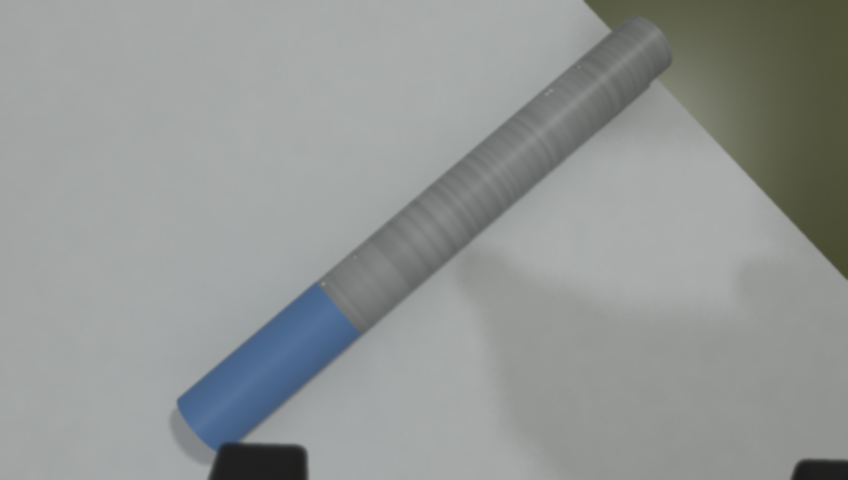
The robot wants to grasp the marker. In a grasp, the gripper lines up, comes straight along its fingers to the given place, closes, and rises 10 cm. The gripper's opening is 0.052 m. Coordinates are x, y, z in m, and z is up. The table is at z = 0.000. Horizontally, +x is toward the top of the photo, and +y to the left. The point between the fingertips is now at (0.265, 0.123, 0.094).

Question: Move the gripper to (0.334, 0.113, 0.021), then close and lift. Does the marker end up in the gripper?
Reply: No.
